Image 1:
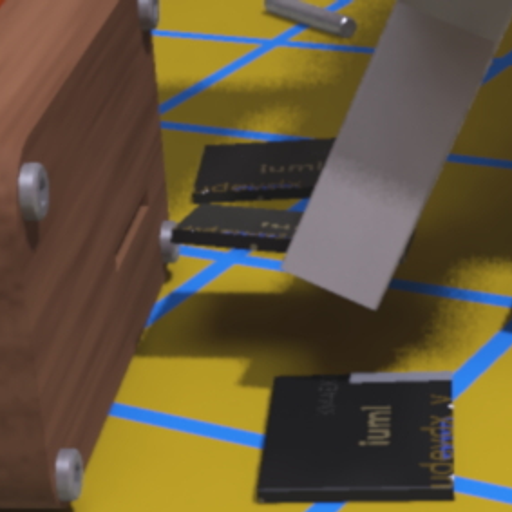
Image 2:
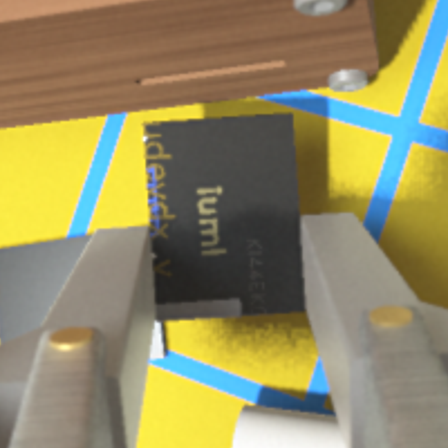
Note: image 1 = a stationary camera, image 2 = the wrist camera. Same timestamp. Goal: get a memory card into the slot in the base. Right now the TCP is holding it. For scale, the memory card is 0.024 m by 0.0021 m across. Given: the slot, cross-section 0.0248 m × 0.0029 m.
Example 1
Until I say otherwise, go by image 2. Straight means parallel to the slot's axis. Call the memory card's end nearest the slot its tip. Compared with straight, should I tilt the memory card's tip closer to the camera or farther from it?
Farther from the camera.
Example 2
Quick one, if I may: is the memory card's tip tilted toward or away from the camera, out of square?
Toward
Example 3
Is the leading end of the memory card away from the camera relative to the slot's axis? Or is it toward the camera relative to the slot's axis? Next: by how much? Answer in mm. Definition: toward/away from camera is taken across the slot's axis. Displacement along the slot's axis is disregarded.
Toward, 1 mm
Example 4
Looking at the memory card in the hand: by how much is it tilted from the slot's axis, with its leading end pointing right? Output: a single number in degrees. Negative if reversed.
0
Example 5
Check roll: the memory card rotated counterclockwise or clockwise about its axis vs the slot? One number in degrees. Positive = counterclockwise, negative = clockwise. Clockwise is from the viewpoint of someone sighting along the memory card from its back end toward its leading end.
-13
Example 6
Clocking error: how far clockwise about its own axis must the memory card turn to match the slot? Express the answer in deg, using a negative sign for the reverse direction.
-13
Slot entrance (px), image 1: (132, 228)
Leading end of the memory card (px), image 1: (185, 222)
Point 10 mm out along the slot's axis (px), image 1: (200, 226)
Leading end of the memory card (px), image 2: (217, 118)
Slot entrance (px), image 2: (209, 73)
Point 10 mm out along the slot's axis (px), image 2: (213, 133)
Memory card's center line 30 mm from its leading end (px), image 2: (230, 304)
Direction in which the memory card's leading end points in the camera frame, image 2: [-0.07, -1.00, -0.01]
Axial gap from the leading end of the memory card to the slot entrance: 8 mm
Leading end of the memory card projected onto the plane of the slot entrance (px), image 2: (214, 72)
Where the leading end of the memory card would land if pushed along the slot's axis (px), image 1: (133, 223)
